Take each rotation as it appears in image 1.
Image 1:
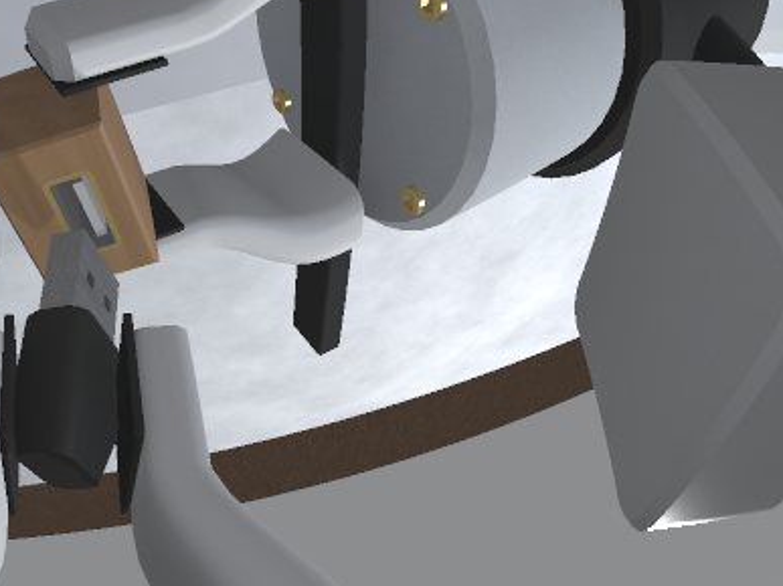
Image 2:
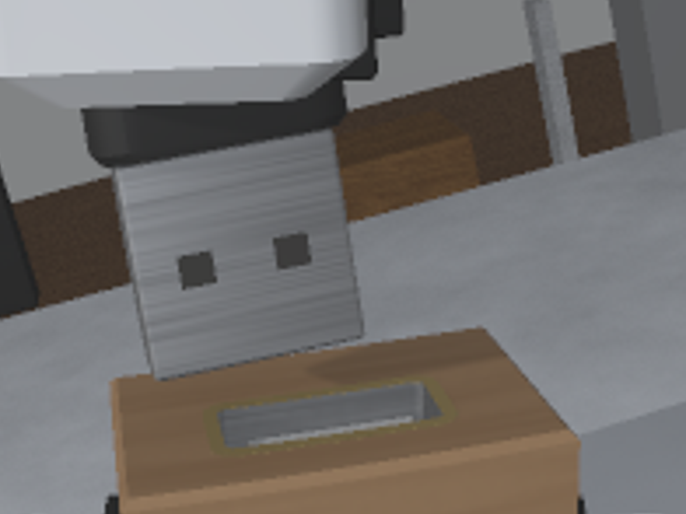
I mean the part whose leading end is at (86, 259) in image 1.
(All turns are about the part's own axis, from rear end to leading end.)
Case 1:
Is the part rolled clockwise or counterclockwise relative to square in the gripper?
counterclockwise
